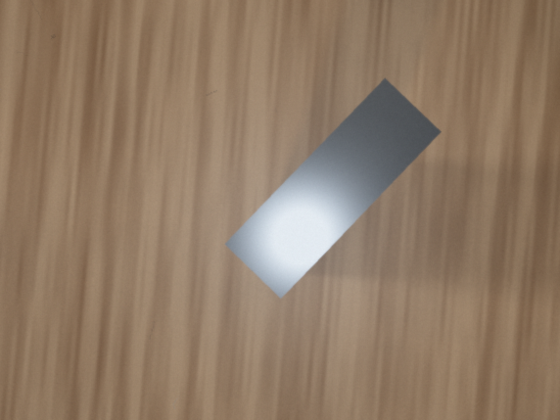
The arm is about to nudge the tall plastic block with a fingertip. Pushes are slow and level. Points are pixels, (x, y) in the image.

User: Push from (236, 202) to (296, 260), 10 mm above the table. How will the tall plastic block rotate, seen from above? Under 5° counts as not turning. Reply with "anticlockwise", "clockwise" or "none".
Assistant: anticlockwise
